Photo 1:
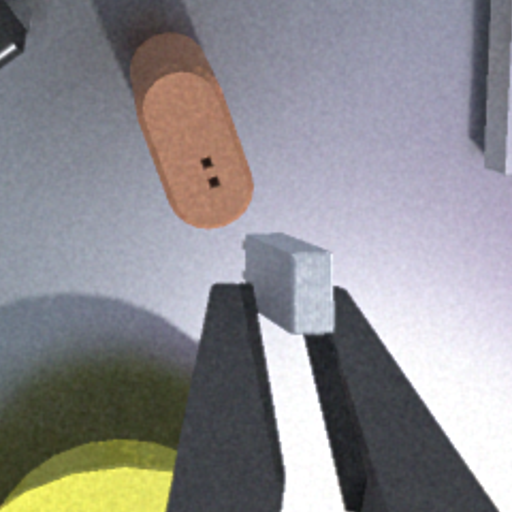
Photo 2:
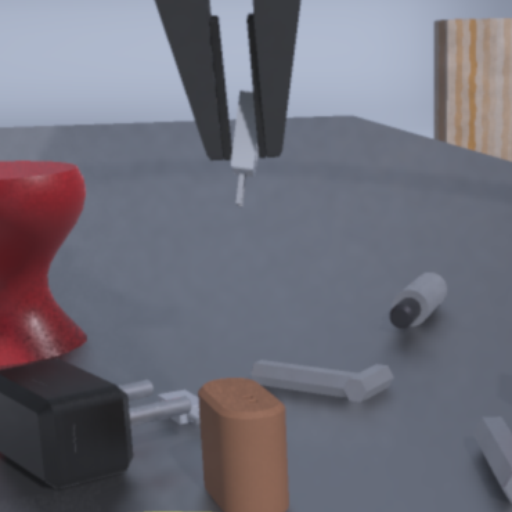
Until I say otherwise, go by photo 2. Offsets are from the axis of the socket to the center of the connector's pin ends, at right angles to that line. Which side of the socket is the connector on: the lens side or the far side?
the far side

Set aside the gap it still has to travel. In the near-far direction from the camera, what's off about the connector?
It's too far from the camera.

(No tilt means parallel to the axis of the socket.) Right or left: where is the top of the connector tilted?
right

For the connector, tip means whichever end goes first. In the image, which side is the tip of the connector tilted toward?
Left

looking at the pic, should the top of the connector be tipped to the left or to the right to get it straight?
left

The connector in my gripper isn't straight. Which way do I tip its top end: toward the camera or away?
Toward the camera.

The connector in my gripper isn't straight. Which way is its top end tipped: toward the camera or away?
Away from the camera.
